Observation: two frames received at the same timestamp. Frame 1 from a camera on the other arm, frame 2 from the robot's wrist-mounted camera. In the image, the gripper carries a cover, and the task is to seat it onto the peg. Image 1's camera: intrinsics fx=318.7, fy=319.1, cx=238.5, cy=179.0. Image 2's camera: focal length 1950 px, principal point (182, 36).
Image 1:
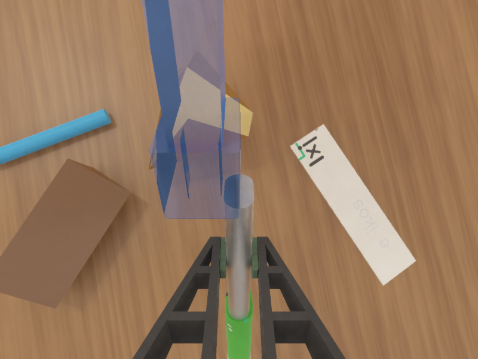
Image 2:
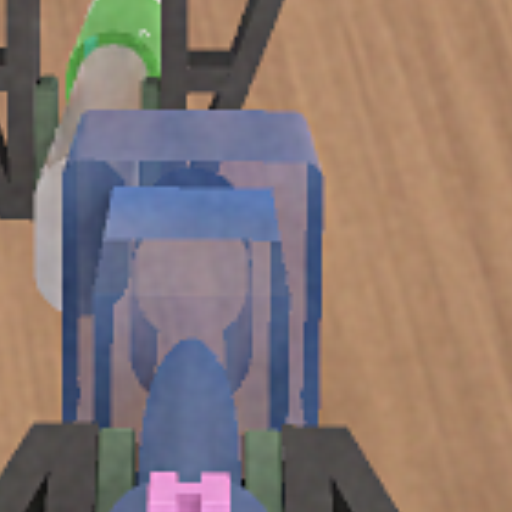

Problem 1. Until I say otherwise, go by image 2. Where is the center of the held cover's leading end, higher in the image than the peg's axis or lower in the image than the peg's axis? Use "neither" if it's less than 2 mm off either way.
neither
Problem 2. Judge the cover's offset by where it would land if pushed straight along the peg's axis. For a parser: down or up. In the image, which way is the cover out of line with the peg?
down
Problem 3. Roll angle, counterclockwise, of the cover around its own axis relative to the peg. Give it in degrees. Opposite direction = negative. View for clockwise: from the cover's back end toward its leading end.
0
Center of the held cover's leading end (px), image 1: (205, 185)
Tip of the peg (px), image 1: (238, 190)
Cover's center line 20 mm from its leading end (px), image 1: (200, 127)
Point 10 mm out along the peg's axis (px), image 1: (238, 163)
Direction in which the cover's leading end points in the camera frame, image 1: [0.00, 0.76, 0.65]
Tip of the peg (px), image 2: (82, 236)
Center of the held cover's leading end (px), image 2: (191, 254)
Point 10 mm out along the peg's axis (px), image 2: (75, 266)
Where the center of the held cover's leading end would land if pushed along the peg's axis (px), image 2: (191, 253)
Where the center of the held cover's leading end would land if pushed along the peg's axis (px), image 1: (205, 187)
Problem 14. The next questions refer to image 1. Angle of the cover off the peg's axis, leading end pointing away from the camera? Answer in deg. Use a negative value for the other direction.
0
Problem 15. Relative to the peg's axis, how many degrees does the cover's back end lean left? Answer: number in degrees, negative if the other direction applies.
0
